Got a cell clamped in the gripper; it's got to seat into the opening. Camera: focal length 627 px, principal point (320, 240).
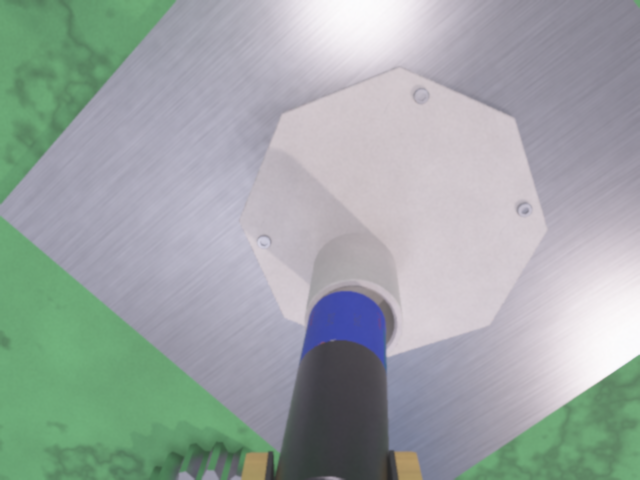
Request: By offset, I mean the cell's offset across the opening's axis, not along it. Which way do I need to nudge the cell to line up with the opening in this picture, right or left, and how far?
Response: Right, 1.9 mm
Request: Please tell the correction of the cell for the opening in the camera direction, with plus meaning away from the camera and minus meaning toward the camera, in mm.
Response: +1.1 mm
